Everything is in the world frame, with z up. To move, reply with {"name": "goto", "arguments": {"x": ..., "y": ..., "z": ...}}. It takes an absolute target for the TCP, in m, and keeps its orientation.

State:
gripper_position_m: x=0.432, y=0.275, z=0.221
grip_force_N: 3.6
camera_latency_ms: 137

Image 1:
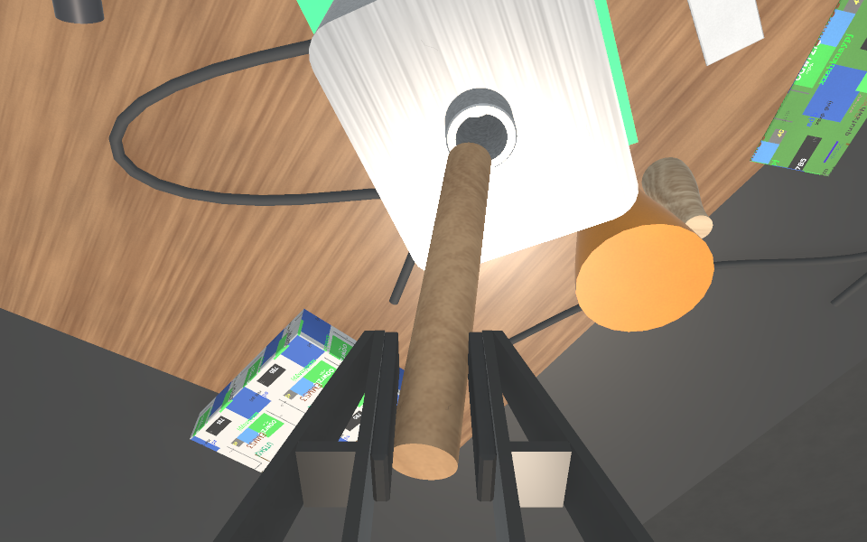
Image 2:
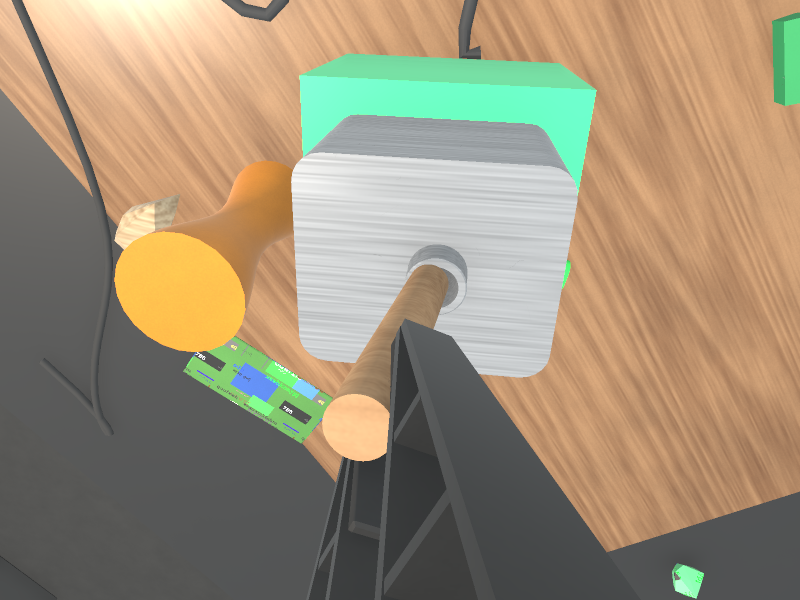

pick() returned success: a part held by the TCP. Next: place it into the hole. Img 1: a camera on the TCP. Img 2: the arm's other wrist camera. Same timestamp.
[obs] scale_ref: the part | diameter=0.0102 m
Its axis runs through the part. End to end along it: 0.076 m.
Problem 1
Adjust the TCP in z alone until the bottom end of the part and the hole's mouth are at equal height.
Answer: {"name": "goto", "arguments": {"x": 0.432, "y": 0.275, "z": 0.215}}
